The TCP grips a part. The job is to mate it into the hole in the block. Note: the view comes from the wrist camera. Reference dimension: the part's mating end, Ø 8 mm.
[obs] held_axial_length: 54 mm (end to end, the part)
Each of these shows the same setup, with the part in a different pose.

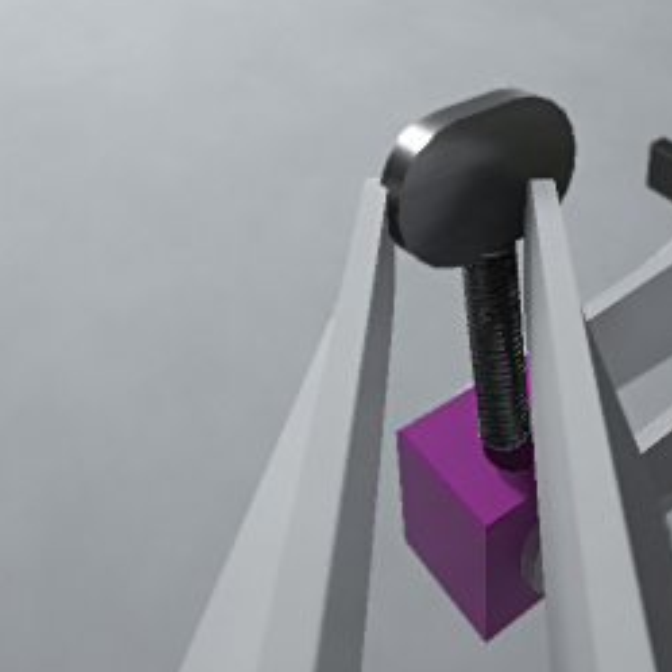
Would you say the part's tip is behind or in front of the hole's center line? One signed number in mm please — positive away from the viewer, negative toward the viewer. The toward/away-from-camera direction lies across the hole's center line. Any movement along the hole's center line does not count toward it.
-1.3

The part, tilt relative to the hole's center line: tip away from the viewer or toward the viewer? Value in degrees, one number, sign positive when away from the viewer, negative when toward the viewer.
-7.3

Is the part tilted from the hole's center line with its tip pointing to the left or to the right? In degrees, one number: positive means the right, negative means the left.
4.7

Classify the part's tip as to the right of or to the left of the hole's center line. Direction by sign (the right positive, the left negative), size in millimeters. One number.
-1.3
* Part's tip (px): (504, 432)
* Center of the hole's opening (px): (512, 446)

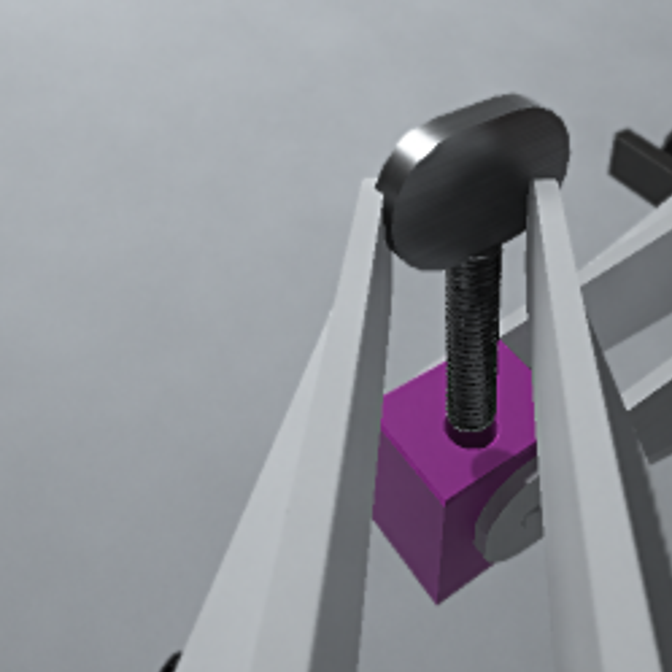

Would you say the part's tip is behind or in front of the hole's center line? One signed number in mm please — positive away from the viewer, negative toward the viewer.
-3.9

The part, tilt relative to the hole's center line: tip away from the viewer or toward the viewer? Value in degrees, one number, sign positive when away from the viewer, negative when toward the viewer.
-3.0

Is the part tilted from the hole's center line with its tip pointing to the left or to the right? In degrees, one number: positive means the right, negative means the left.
3.1

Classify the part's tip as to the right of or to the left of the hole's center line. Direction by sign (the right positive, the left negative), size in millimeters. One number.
-0.4
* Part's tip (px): (470, 413)
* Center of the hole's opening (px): (472, 426)

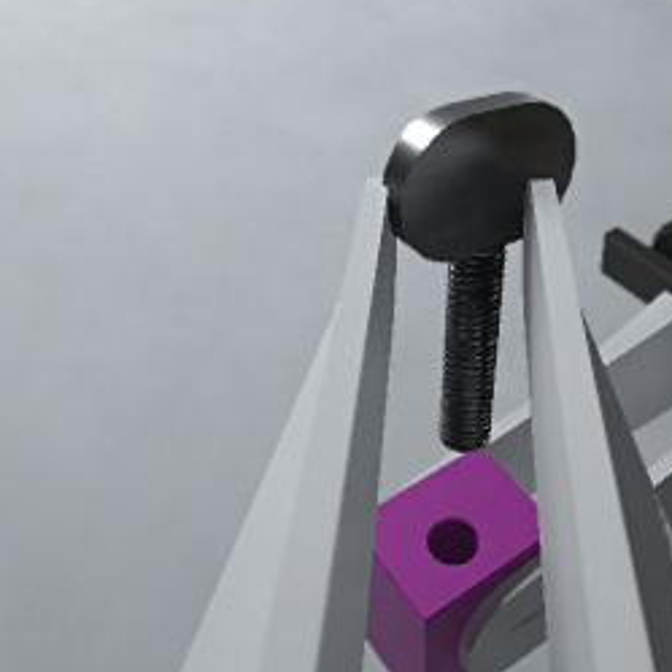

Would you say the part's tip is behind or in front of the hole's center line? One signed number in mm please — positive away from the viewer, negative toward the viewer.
-2.2

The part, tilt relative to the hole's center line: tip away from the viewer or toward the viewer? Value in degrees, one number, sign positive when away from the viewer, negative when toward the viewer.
-6.9

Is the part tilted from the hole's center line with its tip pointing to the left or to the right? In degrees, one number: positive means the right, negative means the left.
-2.2

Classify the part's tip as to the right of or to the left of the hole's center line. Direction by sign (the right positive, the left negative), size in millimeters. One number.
1.2
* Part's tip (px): (464, 436)
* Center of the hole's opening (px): (454, 540)

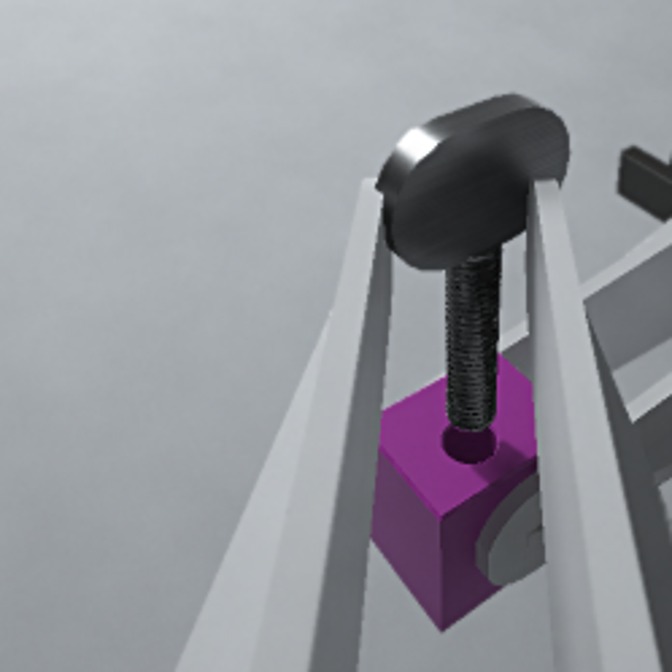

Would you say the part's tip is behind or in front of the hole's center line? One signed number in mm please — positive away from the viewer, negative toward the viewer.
0.0

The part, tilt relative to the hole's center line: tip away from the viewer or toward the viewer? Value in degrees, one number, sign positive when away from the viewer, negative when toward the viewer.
0.0

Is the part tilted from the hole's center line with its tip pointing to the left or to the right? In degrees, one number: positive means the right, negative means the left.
0.0

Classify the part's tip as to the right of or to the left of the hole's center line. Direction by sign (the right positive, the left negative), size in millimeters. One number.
0.0
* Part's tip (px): (470, 413)
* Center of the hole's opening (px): (470, 440)

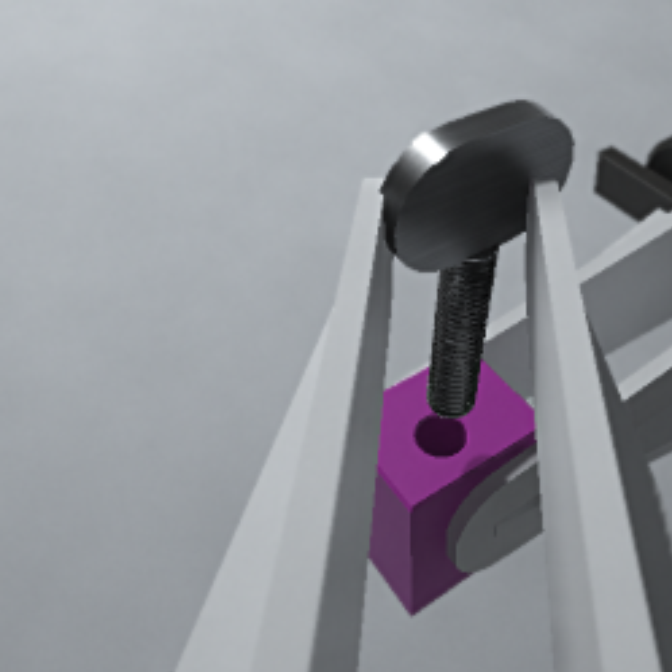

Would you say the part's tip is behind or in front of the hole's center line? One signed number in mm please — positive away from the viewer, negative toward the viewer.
-1.9

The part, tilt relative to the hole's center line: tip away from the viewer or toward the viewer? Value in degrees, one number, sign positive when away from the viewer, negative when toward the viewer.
3.4

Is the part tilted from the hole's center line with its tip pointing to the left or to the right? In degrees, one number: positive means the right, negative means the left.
-3.7

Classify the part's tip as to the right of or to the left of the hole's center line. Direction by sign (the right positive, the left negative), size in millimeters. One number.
1.3
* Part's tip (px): (450, 399)
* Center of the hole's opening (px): (441, 434)

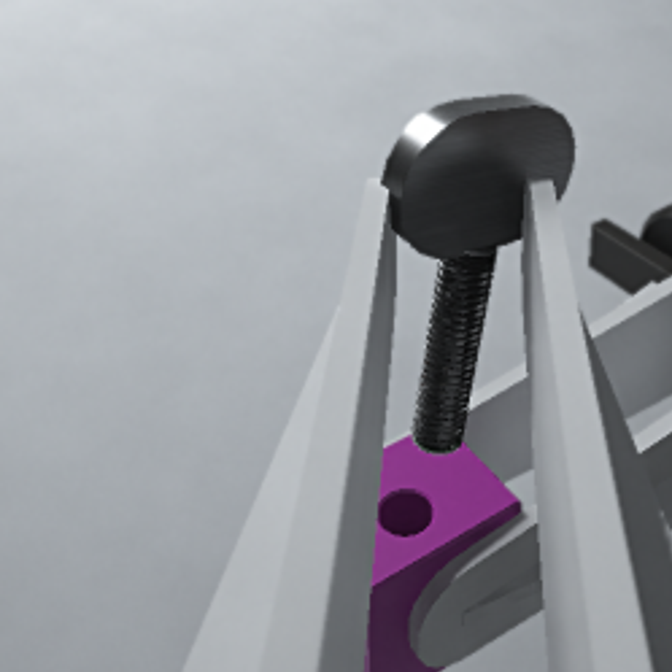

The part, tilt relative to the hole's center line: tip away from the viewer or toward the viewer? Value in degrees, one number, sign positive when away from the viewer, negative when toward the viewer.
-4.1

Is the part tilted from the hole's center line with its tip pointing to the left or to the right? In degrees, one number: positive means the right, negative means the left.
-8.2

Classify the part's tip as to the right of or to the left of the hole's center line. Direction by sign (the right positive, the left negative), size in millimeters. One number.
4.8
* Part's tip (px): (436, 438)
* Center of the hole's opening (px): (406, 511)

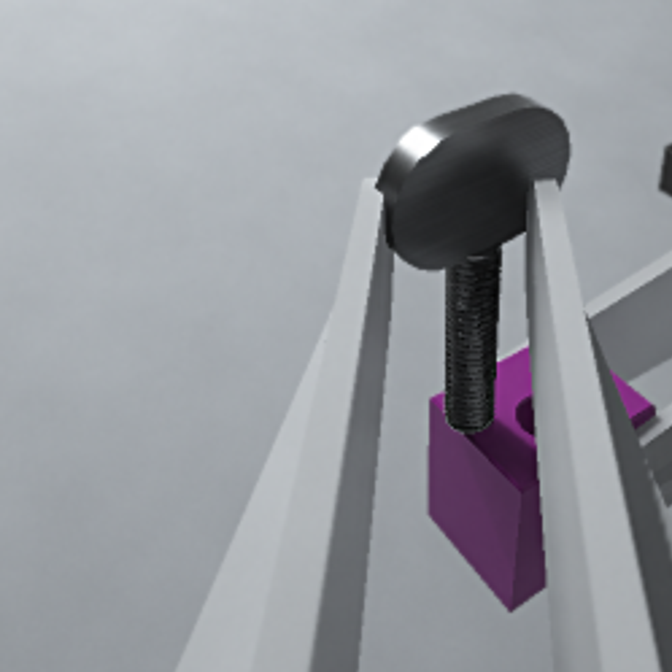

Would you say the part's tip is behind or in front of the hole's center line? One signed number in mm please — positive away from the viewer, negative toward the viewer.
-3.1

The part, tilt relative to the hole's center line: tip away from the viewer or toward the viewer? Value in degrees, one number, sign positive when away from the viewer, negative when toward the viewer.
1.0

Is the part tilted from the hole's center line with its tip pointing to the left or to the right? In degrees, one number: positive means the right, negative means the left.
0.7

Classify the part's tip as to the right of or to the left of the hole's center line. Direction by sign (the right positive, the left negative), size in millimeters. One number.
-11.8
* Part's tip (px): (469, 415)
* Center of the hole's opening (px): (544, 415)
